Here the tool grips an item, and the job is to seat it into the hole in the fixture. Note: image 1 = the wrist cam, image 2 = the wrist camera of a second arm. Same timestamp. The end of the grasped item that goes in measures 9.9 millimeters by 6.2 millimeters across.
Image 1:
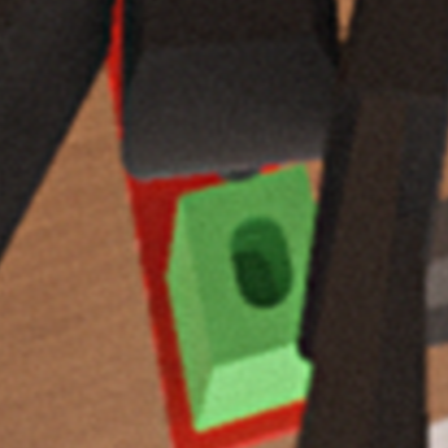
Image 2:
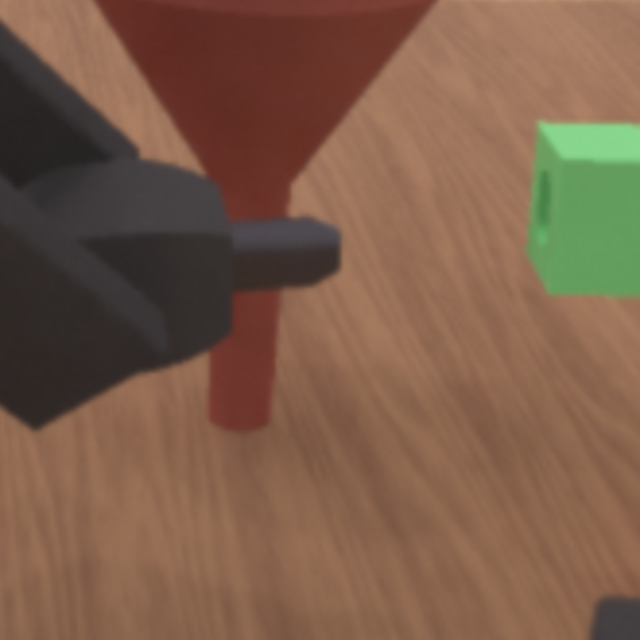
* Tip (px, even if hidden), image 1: (238, 145)
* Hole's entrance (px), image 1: (261, 261)
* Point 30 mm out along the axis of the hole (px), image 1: (288, 177)
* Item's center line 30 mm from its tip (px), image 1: (230, 20)
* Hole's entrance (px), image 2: (543, 207)
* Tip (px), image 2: (338, 249)
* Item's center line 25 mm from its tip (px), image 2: (147, 263)
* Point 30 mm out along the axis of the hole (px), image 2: (320, 203)
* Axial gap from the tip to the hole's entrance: 27.8 mm
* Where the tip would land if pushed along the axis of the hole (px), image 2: (546, 252)
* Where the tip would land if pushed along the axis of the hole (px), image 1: (220, 226)
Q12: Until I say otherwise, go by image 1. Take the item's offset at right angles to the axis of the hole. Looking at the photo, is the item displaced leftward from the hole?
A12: Yes
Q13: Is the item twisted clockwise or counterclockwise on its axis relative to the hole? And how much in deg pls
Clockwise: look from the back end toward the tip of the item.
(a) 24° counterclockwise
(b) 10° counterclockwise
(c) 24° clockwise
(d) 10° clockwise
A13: d
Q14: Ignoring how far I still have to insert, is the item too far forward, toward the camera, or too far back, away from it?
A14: It's too far back.
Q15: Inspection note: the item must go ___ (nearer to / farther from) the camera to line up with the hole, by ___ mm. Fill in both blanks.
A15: Nearer to, 2.5 mm
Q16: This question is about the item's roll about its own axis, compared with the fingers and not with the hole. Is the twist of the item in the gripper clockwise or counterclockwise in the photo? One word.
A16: counterclockwise
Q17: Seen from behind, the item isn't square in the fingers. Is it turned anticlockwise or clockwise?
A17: anticlockwise
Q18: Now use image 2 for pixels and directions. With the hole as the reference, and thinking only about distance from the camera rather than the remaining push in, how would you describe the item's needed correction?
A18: Further from the camera
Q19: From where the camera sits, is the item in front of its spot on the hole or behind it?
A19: in front
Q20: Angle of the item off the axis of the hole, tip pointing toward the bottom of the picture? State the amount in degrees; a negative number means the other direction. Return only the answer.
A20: -5
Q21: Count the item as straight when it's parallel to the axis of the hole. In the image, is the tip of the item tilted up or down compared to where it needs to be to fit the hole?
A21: up
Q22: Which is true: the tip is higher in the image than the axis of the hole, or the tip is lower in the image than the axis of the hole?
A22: Lower
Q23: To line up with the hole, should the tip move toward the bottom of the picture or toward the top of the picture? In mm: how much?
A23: Up, 6.0 mm
